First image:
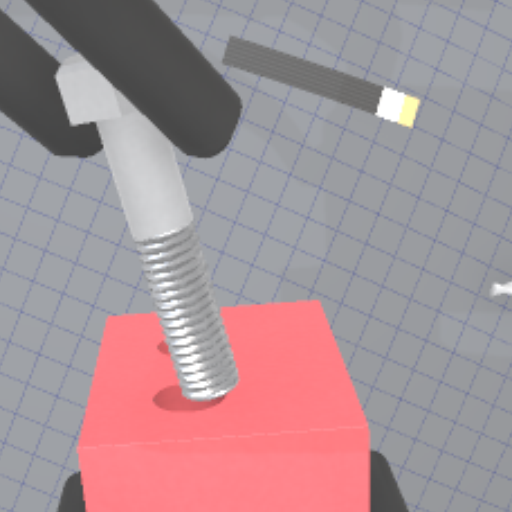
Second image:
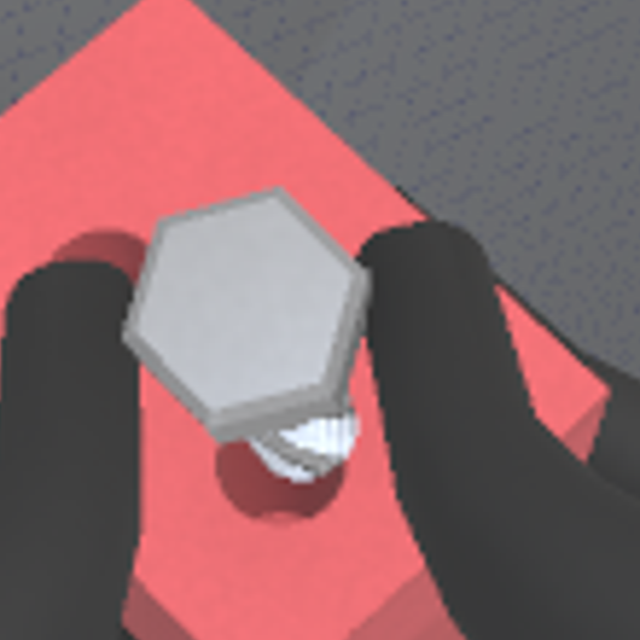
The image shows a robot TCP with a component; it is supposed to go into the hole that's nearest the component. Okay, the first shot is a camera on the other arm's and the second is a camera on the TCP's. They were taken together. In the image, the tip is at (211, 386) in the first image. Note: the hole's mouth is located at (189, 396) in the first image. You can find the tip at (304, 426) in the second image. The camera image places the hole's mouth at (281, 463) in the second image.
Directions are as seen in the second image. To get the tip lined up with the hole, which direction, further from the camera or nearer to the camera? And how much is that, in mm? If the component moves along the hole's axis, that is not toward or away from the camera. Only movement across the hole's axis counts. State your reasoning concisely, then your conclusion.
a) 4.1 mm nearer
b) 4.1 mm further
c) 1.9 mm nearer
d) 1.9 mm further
The second image: tip at (304, 426), hole at (281, 463)
The first image: tip at (211, 386), hole at (189, 396)
Let g be the gap along the axis, d the offset away from the second image's camera, and s the offset to the right in the second image
s ≈ 1.2 mm
In the second image it looks 2.0 mm out along the axis: 0.32 g + 0.95 d - 0.01 s = 2.0
In the first image it looks 0.8 mm out along the axis: 0.92 g + 0.27 d - 0.29 s = 0.8
Solving: g = 0.7 mm, d = 1.9 mm
Final answer: c
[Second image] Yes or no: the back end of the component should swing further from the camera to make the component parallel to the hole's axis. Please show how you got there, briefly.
If it were straight, the component would be seen about 20° from end-on
It's seen about 10° from end-on
Its back end leans 20 - 10 = 10° nearer to the camera, so its tip points further from the camera
Final answer: yes
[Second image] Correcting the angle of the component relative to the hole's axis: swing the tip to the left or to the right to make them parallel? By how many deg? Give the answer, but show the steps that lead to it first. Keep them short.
Tip at (304, 426)
30 mm back along its center line: (252, 321)
If it were straight, that would be at (310, 196)
The difference has a component of 55.8 px to the left
At about 22.92 px/mm, that's 55.8 / 22.92 = 2.4 mm
Its back end leans asin(2.4 / 30) = 5° that way, so its tip points to the right
Final answer: left, 5°
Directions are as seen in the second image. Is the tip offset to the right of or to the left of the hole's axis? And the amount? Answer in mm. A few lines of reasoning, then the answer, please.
Tip at (304, 426), hole at (281, 463)
Gap along the axis ≈ 0.7 mm
Pushed straight in, it lands at (303, 430)
Its miss has a component of 22.3 px to the right
Scale that way ≈ 18.28 px/mm
Offset = 22.3 / 18.28 = 1.2 mm
Final answer: right, 1.2 mm
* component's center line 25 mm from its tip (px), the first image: (137, 144)
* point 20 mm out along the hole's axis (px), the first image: (171, 195)
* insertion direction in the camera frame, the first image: [0.09, 0.92, 0.37]
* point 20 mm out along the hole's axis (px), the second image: (281, 326)
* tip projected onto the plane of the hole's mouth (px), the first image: (211, 392)
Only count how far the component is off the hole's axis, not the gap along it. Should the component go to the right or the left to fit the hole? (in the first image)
It should go to the left.
